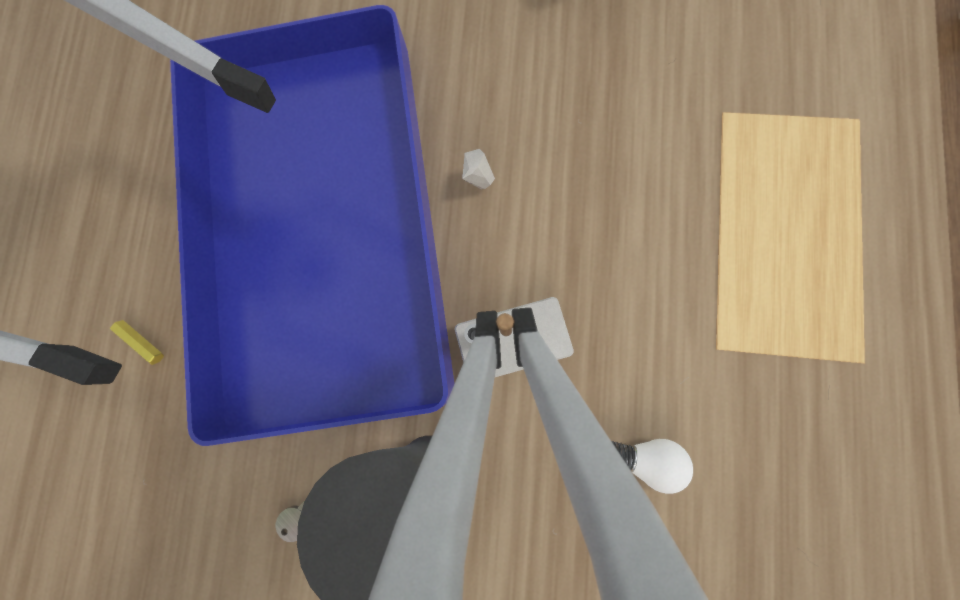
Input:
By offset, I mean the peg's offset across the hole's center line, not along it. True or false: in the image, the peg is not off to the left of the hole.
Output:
True
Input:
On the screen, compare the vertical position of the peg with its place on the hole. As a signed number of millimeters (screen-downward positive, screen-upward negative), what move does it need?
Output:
-0.8 mm
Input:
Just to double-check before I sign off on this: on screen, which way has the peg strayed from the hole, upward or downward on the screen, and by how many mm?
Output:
Downward, 0.8 mm
